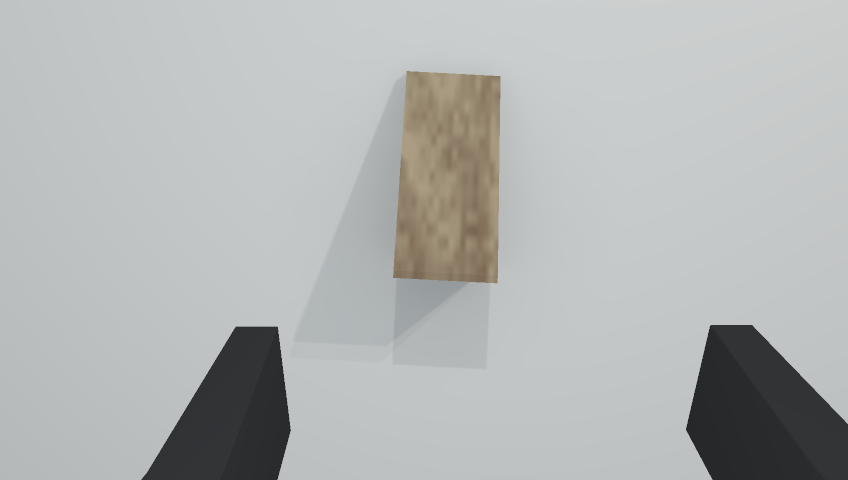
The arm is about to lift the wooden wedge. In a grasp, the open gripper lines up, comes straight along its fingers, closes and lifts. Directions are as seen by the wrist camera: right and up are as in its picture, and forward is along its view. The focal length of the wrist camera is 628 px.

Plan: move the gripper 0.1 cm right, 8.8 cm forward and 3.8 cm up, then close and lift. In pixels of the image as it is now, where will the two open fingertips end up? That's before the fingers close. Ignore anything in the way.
(353, 182) and (568, 181)

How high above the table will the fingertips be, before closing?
0.7 cm

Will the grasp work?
Yes

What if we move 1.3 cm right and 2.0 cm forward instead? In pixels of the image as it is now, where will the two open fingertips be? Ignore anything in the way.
(380, 357) and (723, 356)

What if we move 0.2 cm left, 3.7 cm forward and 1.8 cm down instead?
(316, 428) and (614, 427)
